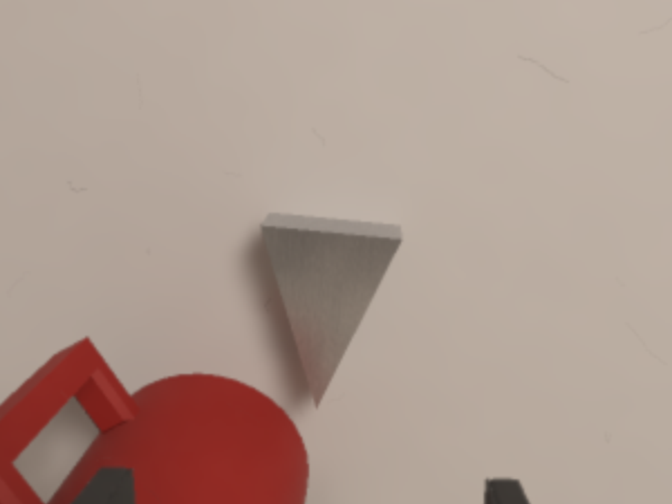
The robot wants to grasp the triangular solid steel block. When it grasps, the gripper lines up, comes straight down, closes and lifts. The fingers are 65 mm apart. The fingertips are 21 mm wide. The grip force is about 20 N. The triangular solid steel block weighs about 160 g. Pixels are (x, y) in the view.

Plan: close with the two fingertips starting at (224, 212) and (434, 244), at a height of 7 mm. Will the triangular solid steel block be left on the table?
No.
